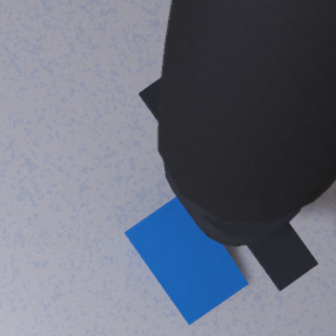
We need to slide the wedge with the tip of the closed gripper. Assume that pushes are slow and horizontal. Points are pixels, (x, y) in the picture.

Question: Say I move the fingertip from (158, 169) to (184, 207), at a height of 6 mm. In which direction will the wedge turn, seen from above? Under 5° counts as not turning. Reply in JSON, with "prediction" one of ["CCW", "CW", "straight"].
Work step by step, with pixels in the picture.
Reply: In the picture, it goes mostly down.
The center of mass is at (179, 247).
The push's line passes right of the center of mass.
Pushing down, right of the center of mass, turns it clockwise.
Answer: {"prediction": "CW"}
